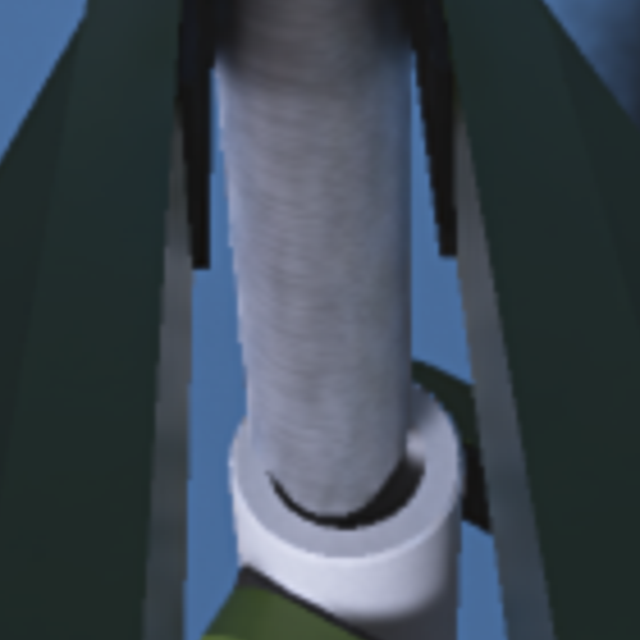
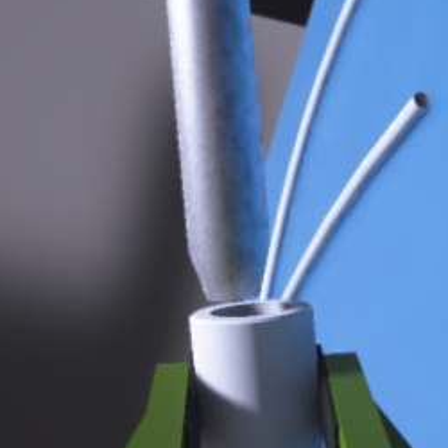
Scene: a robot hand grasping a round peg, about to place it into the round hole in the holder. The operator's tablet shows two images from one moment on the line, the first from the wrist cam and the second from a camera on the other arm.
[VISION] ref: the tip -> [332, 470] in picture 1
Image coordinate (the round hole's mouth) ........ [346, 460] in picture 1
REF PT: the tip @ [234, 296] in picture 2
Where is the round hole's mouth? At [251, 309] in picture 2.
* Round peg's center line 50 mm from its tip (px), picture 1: [311, 19]
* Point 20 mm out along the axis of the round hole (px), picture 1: [340, 308]
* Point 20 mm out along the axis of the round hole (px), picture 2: [237, 157]
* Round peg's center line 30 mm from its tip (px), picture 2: [213, 66]
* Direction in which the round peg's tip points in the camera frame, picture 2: [0.09, 0.99, 0.10]
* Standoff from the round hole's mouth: 0.0019 m
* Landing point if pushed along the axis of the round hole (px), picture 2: [235, 311]
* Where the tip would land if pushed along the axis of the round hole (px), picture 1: [333, 483]
